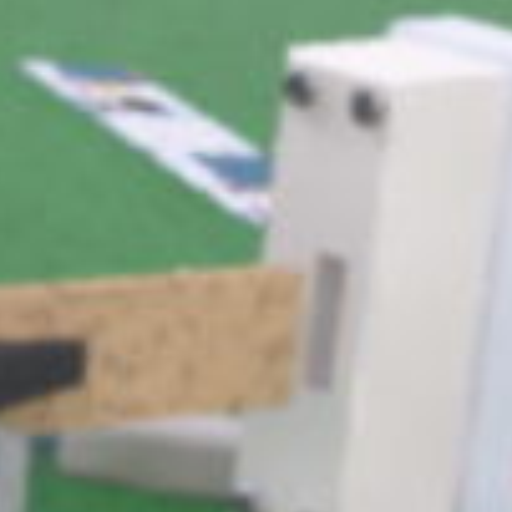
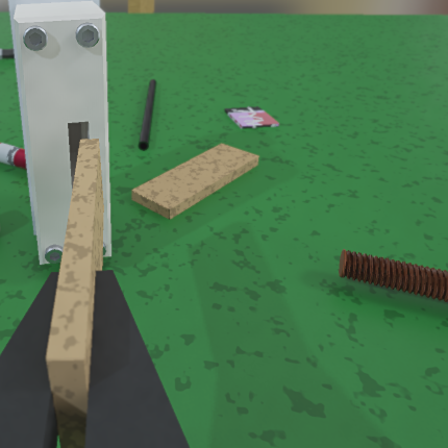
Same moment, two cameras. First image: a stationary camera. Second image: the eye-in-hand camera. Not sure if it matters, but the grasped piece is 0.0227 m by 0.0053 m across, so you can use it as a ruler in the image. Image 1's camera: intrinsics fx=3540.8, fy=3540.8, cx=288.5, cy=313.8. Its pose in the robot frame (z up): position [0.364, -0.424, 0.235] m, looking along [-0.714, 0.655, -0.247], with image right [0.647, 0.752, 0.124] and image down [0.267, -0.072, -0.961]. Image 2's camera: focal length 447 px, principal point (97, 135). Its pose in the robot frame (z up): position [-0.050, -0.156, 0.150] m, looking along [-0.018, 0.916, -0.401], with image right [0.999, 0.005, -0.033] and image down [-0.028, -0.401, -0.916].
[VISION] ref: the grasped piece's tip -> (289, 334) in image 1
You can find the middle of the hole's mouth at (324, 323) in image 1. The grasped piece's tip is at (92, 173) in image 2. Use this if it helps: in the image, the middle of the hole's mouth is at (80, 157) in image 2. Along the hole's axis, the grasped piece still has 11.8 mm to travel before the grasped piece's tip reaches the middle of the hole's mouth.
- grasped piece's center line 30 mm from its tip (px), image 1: (145, 348)
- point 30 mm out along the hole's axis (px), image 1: (204, 343)
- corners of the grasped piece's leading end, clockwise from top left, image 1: (286, 264), (306, 271), (292, 405), (272, 397)
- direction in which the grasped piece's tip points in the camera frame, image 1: [0.77, -0.07, 0.64]
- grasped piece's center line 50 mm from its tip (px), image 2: (82, 301)
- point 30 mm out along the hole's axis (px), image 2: (91, 208)
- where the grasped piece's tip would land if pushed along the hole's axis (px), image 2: (87, 156)
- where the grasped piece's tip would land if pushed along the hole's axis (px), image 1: (335, 326)
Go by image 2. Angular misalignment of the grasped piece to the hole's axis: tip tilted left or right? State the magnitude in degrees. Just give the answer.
right, 9.4°
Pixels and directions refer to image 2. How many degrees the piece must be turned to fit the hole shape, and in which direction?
2.1° clockwise
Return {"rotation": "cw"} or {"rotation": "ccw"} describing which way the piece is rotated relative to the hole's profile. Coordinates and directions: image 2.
{"rotation": "ccw"}
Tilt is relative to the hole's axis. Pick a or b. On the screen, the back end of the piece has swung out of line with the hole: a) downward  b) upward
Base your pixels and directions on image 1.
b
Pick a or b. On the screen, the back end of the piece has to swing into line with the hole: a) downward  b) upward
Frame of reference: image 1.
a
